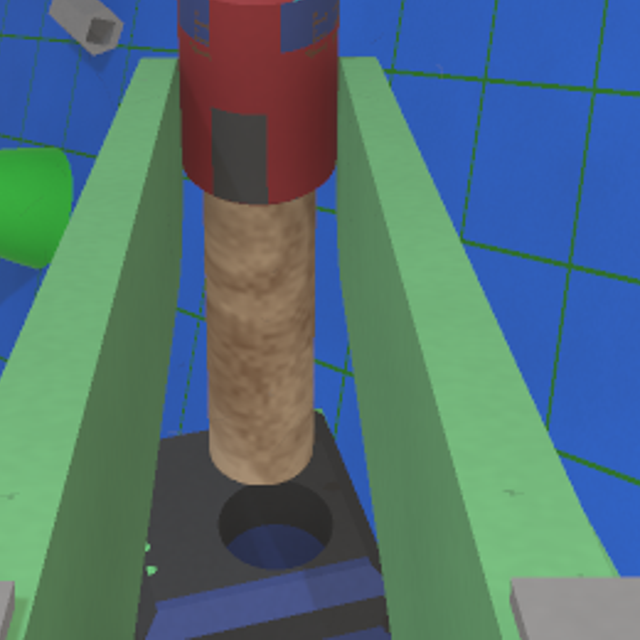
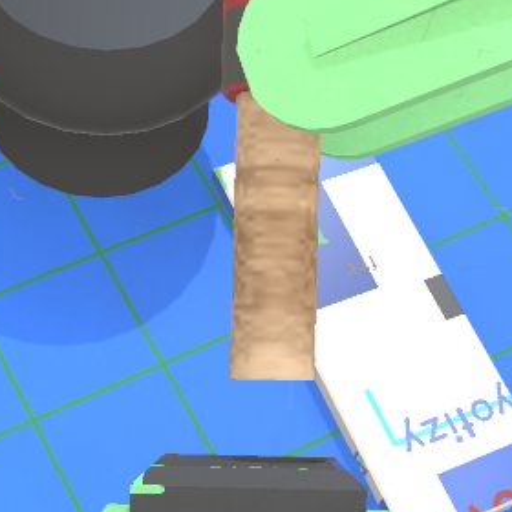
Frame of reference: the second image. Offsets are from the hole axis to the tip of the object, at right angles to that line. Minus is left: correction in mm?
0.9 mm
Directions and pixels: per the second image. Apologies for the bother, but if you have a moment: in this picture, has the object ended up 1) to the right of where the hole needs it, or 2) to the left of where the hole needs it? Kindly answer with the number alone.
2
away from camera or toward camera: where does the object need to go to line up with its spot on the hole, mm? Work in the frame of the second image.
away from camera, 1.2 mm
